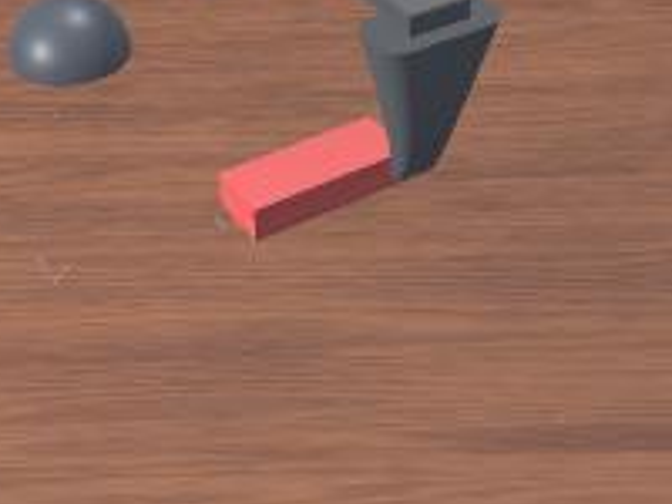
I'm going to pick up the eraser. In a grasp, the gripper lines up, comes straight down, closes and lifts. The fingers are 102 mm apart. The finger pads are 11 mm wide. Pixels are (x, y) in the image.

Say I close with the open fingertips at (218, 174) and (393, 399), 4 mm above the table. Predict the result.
A finger catches its edge, and pushes it aside.
